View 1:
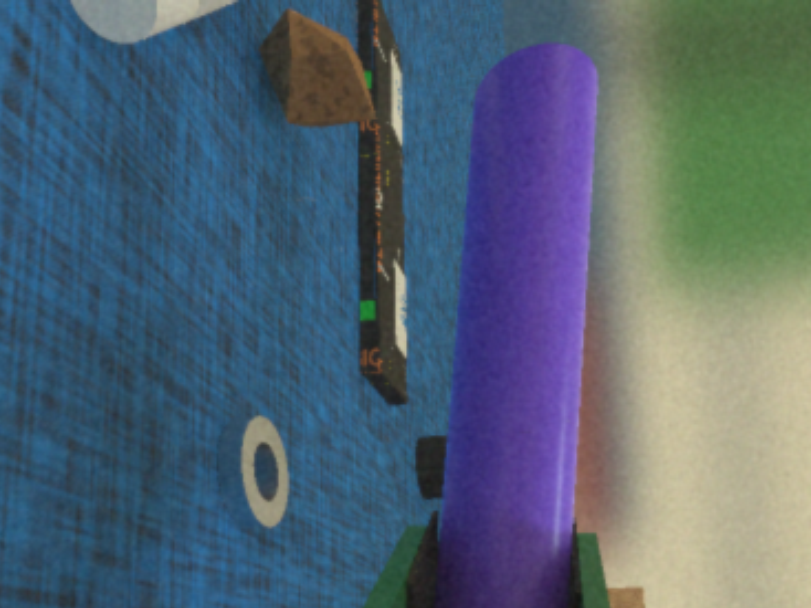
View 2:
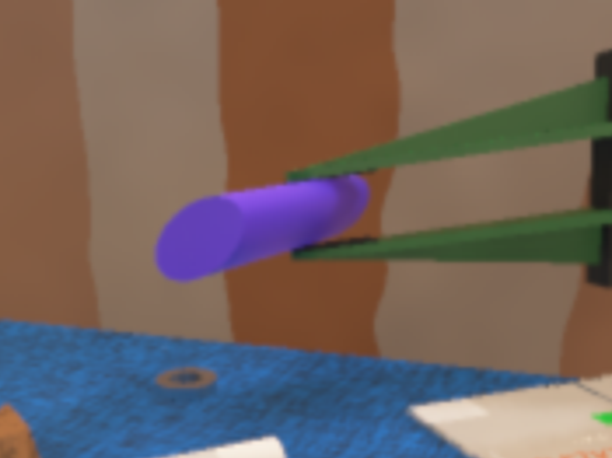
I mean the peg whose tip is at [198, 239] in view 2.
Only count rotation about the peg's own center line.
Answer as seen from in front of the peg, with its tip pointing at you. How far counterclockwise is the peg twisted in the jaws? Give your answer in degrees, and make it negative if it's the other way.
26

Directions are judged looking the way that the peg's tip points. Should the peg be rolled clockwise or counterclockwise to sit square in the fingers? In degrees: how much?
26° counterclockwise

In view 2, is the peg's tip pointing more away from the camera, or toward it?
toward

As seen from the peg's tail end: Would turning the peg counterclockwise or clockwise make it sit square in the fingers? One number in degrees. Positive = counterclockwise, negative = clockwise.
26

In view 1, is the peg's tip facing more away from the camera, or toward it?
away
